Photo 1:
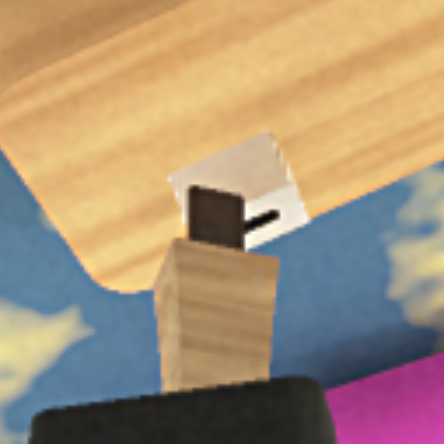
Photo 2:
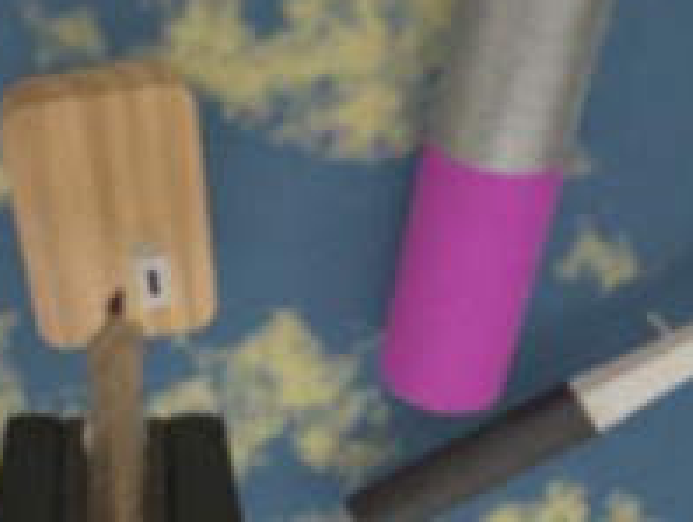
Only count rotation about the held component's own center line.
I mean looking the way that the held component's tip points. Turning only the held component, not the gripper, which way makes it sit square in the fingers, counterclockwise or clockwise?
Counterclockwise
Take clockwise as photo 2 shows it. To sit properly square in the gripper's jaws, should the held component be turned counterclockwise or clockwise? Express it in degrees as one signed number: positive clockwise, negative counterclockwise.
-30
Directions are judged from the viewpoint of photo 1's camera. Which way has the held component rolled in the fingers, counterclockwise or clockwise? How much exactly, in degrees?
Clockwise, 30 degrees
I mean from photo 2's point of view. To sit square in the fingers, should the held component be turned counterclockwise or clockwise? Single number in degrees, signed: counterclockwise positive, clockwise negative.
+30
